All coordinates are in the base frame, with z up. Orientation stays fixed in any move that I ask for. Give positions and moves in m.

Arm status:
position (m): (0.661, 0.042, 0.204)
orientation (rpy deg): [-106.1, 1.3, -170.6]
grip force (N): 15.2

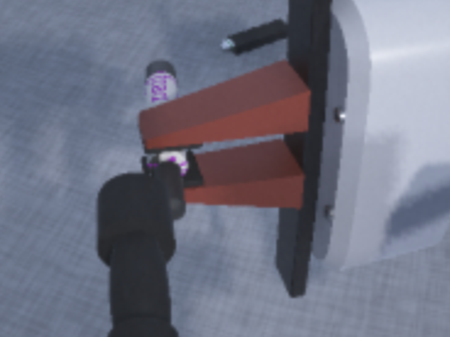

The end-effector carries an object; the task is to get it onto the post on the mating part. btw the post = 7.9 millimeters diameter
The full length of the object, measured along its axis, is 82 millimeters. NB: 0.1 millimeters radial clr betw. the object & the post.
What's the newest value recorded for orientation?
[-106.1, 1.3, -170.6]
